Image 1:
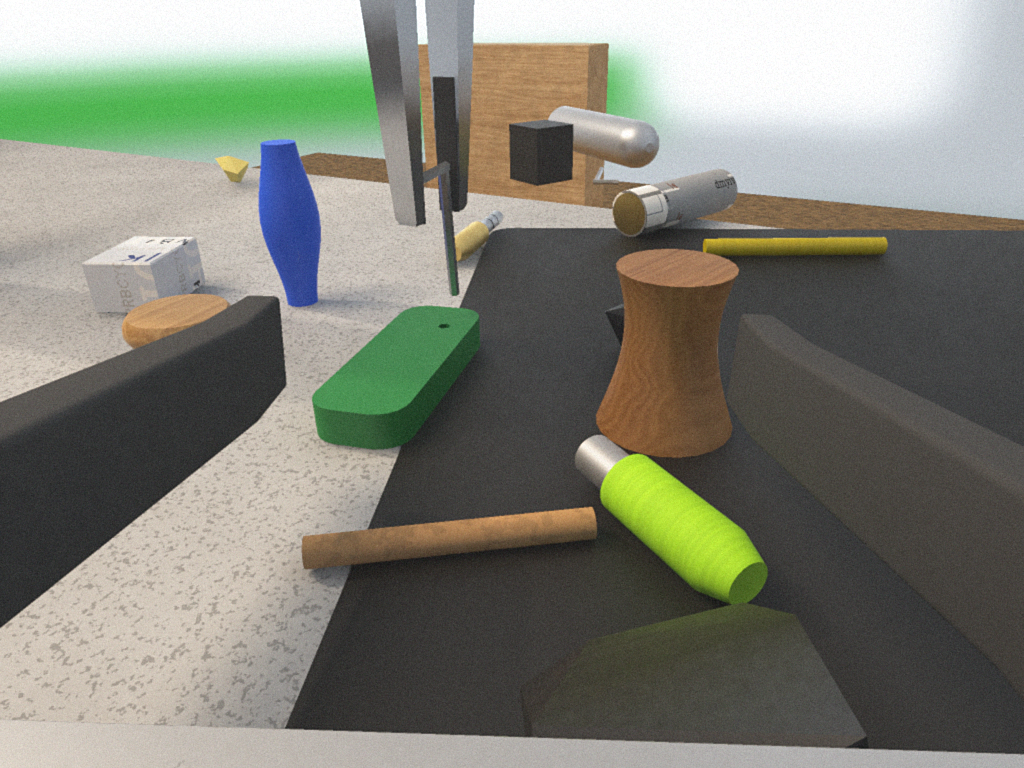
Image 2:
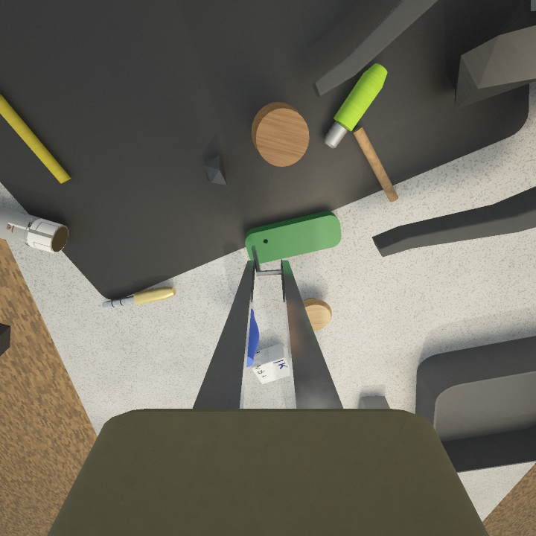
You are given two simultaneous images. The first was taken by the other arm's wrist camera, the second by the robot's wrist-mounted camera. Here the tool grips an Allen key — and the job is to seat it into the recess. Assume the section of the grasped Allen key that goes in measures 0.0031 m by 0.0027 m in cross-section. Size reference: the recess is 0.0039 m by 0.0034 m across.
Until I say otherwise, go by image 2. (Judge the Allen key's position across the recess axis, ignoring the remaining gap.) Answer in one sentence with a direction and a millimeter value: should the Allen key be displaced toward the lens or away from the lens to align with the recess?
It should be displaced 2 mm toward the lens.
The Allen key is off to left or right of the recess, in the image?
Left
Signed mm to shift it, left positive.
-9 mm
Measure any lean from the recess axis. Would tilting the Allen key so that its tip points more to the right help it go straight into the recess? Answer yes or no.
yes
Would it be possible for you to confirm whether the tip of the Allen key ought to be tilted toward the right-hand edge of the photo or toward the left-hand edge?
It ought to be tilted toward the right-hand edge.
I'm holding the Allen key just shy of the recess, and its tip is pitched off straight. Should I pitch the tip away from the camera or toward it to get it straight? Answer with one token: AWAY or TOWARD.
TOWARD
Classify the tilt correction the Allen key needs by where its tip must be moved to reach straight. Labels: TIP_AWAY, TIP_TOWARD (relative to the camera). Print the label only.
TIP_TOWARD
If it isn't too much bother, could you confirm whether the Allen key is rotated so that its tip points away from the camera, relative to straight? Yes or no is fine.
Yes
